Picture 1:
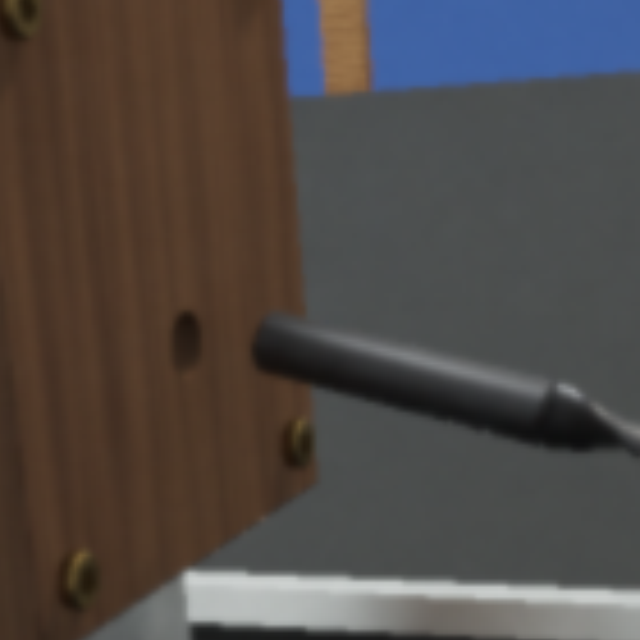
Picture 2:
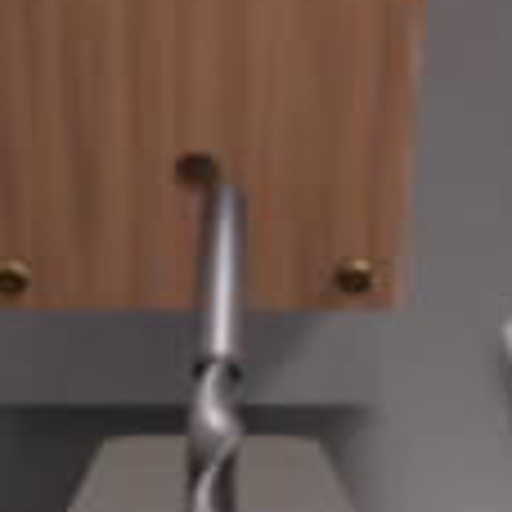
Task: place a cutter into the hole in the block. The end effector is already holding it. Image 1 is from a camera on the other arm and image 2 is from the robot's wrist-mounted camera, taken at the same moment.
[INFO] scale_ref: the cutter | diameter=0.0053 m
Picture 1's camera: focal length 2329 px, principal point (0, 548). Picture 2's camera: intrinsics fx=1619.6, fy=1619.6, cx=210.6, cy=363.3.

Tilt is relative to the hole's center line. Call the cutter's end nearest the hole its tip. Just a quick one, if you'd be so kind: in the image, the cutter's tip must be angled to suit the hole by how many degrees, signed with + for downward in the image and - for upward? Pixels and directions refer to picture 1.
+13°

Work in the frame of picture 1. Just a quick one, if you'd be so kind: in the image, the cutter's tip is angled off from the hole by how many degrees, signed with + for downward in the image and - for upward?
-13°

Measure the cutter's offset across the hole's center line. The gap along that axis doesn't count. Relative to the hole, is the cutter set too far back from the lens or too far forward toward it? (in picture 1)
Too far back from the lens, 3.2 mm.

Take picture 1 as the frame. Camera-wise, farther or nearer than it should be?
Farther

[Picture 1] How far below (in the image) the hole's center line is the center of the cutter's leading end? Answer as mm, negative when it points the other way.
-0.4

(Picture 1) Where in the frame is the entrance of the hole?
(186, 344)

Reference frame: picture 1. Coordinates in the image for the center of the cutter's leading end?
(263, 340)

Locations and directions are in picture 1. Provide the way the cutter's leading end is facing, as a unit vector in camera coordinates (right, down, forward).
[-0.83, -0.28, 0.48]

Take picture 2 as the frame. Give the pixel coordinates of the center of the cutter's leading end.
(224, 201)

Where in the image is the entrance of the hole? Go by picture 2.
(196, 174)

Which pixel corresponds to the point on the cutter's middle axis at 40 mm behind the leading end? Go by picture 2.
(212, 483)

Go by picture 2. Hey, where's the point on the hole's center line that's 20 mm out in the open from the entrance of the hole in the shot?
(195, 266)

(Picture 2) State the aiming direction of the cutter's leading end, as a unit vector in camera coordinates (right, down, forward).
[0.03, -0.75, 0.66]

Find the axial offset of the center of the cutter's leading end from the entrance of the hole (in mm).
5.7 mm

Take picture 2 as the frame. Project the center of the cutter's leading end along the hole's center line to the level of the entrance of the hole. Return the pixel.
(224, 176)

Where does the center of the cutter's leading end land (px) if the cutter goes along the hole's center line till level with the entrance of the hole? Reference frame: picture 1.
(203, 339)
